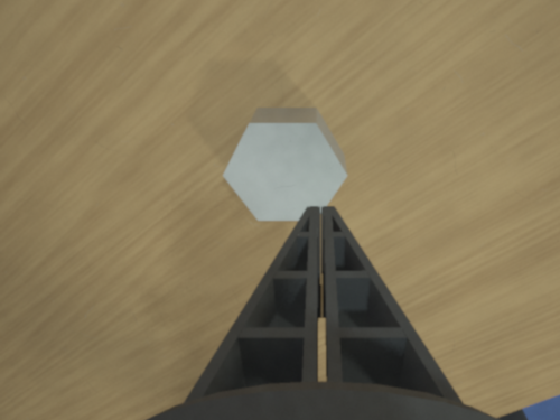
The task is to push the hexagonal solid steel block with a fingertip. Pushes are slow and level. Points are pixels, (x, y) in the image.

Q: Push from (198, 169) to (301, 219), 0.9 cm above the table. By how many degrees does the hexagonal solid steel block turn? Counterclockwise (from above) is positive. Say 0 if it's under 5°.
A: 26
